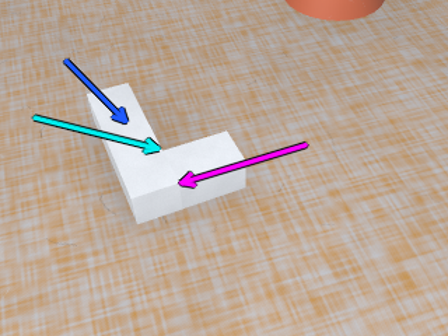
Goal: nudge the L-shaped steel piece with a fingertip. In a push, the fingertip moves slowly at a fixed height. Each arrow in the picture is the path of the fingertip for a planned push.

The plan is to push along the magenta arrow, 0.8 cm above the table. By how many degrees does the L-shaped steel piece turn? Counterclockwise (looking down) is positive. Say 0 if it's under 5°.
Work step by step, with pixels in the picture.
The push goes from [305, 145] to [181, 182].
In the picture, it goes mostly left.
The center of mass is at [153, 154].
The push's line passes below the center of mass.
Pushing left, below the center of mass, turns it clockwise.
Answer: -19
